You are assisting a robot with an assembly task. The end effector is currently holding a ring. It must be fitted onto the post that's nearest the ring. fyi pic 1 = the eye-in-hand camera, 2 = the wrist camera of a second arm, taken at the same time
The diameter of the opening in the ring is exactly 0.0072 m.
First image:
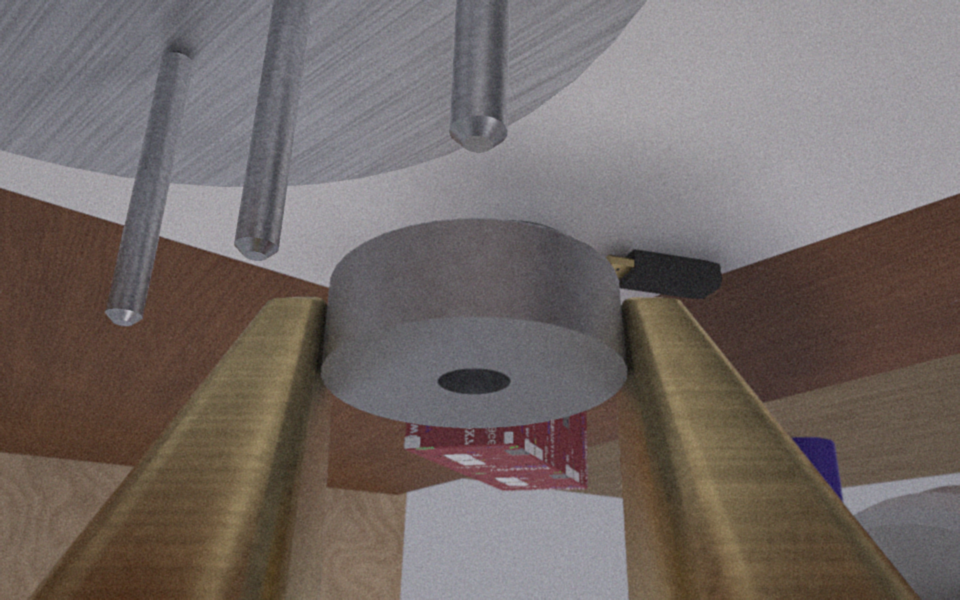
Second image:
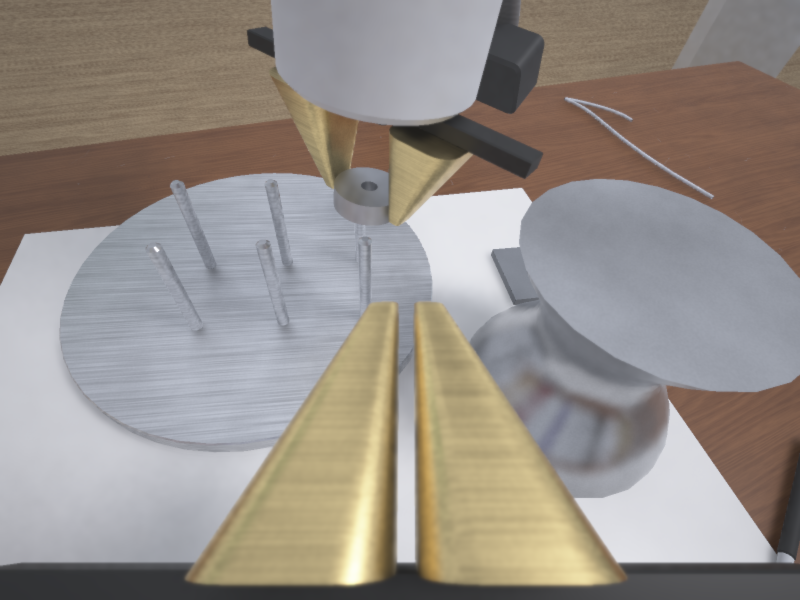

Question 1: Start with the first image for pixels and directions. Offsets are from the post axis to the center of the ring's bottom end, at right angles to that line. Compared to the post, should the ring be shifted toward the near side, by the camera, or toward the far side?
Toward the far side, 1 mm.
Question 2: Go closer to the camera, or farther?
Farther.
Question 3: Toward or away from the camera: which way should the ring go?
Away from the camera
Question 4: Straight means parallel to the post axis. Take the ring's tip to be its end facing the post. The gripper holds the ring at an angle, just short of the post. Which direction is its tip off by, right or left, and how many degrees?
Left, 2 degrees
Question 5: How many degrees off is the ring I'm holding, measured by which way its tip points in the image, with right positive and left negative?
-2°
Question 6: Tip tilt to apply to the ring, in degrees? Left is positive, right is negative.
-2°
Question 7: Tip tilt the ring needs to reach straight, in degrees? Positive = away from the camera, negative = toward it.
-5°
